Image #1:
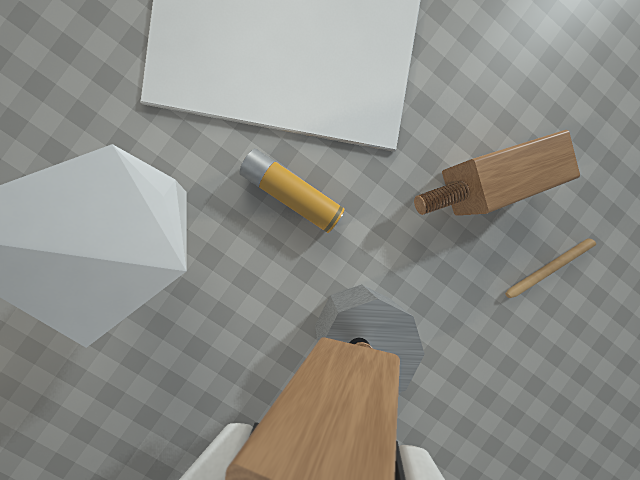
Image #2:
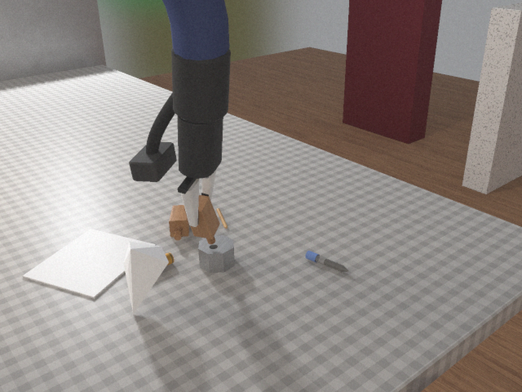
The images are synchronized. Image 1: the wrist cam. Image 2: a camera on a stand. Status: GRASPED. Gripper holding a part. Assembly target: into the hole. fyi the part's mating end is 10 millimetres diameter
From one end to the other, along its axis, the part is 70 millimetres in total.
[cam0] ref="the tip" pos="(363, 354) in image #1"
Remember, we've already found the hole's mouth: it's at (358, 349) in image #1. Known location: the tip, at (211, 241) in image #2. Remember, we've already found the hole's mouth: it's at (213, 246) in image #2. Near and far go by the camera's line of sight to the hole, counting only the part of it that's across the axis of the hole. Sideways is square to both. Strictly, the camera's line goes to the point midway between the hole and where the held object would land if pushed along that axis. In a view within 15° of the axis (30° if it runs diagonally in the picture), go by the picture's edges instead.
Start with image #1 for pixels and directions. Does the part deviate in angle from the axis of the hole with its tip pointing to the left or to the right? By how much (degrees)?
Right, 17.9°

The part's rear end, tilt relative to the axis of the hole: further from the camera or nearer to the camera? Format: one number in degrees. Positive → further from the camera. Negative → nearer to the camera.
-13.9

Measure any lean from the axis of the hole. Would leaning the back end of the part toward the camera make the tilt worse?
Yes

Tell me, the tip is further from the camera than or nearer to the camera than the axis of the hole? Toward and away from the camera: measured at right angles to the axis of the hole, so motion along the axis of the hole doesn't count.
Nearer

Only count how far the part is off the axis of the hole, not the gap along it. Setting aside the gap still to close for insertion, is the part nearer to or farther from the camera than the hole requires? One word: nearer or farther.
nearer

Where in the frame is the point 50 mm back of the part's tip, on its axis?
(331, 454)

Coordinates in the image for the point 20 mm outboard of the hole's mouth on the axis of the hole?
(372, 377)

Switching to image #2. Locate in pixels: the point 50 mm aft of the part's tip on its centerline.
(201, 214)

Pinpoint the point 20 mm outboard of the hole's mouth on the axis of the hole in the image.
(212, 232)

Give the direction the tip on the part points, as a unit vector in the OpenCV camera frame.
[0.18, 0.67, 0.72]

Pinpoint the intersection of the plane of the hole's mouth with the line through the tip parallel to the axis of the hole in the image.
(212, 246)

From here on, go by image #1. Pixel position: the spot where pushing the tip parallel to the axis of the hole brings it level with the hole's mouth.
(358, 345)
